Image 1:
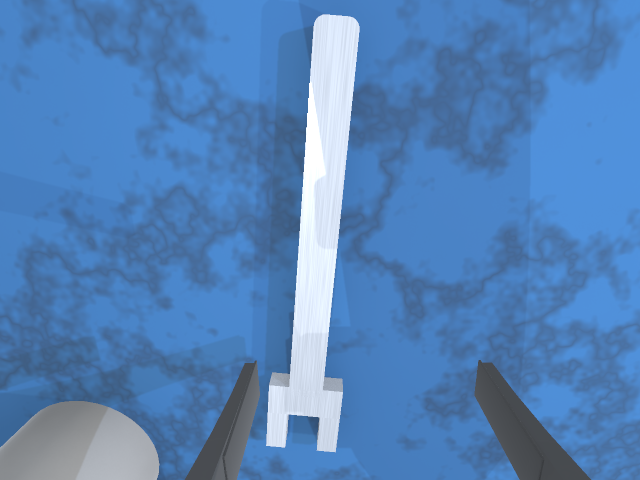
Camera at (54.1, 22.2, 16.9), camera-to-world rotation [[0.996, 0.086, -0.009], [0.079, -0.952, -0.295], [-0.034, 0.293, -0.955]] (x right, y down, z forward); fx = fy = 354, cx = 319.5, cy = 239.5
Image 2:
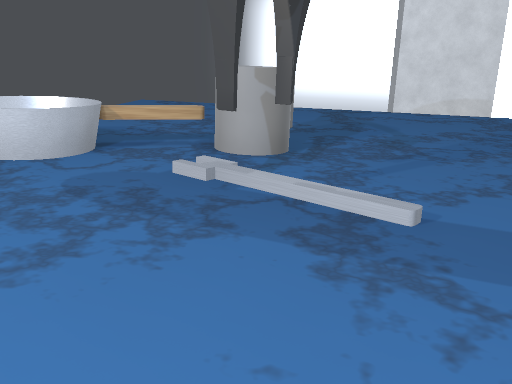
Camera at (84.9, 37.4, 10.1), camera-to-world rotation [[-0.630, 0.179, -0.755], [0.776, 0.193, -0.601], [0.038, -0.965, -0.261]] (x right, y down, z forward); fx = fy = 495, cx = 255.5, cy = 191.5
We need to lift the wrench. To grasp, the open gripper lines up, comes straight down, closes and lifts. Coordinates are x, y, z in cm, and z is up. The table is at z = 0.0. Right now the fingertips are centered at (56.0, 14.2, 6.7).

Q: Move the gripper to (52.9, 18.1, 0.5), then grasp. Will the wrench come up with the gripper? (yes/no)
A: yes
